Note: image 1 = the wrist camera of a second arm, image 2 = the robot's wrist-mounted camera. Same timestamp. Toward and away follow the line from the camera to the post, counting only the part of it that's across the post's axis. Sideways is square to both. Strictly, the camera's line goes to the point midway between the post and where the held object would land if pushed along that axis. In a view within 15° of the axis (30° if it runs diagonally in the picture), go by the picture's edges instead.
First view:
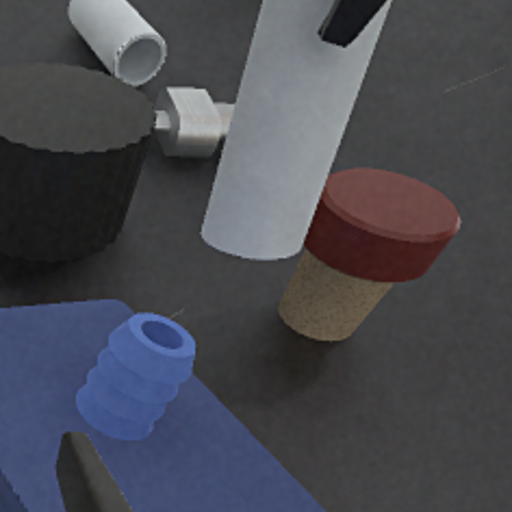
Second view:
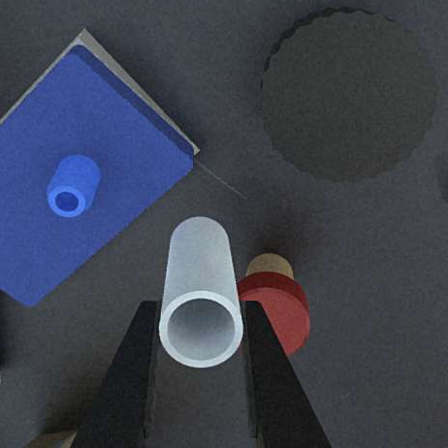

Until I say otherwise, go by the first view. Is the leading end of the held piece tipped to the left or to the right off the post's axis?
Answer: Right
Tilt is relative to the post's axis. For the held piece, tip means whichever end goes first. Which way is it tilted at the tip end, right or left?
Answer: right
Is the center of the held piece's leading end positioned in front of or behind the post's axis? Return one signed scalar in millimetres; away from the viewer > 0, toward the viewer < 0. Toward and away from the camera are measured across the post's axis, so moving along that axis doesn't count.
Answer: +44.5
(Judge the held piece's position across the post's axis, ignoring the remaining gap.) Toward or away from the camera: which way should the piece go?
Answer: Toward the camera
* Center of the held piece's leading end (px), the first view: [249, 239]
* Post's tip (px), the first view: [162, 334]
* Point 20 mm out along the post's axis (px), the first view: [226, 232]
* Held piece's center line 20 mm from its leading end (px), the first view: [280, 141]
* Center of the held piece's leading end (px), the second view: [199, 244]
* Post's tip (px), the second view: [66, 201]
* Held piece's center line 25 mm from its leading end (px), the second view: [200, 277]
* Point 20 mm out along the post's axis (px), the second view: [51, 238]
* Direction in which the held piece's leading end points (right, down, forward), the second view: [-0.01, -0.20, 0.98]
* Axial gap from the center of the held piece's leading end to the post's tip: 3.8 mm
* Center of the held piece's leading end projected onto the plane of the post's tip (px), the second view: [199, 237]
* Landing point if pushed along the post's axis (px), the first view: [239, 255]
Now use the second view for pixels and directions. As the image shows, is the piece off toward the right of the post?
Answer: Yes
